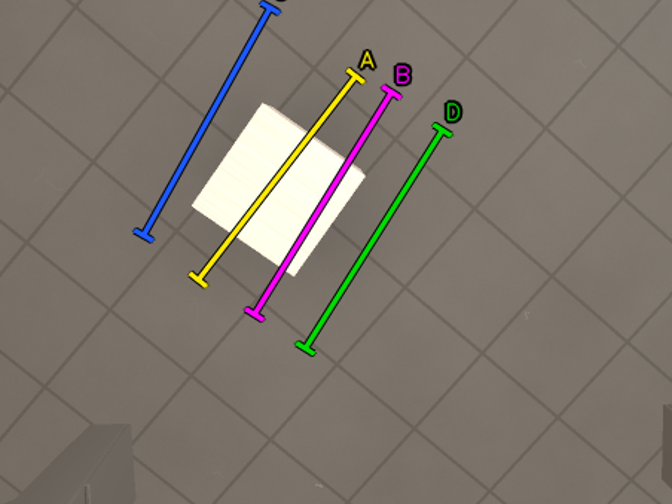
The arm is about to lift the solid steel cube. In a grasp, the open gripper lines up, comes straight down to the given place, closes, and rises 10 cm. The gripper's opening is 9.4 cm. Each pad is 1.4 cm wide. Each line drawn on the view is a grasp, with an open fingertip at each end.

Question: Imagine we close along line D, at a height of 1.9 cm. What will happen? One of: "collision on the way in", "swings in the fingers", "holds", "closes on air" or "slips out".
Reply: closes on air
